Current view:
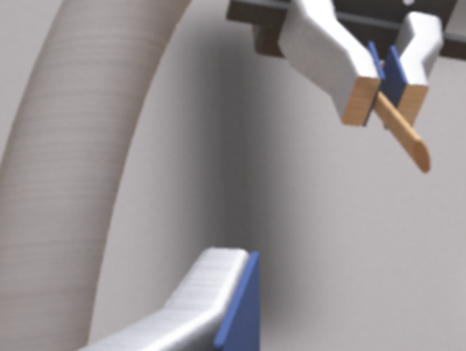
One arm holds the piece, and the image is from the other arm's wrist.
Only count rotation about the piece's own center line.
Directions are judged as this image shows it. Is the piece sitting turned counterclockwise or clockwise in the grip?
Counterclockwise
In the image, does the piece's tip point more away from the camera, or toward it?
Toward
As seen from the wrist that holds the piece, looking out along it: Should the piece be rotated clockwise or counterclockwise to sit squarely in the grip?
Counterclockwise
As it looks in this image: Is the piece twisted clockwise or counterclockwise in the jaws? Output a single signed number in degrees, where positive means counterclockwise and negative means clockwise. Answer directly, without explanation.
30
